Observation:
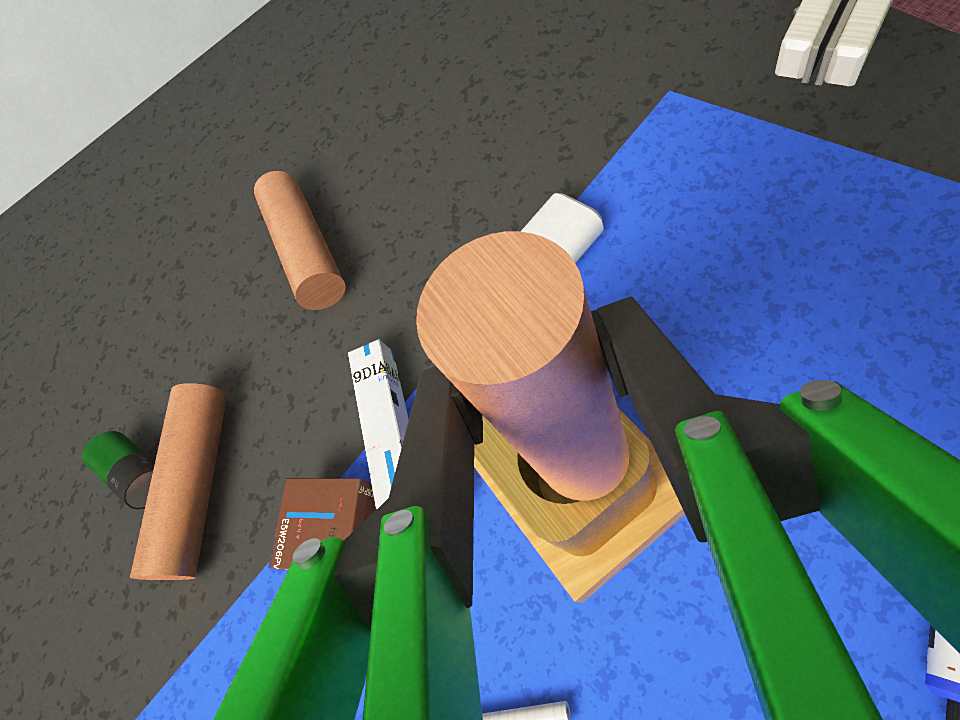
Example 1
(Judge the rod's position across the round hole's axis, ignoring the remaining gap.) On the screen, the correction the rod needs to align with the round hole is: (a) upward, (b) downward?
(a) upward
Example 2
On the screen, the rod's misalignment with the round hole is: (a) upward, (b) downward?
(b) downward
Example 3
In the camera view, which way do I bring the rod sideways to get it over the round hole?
To the left
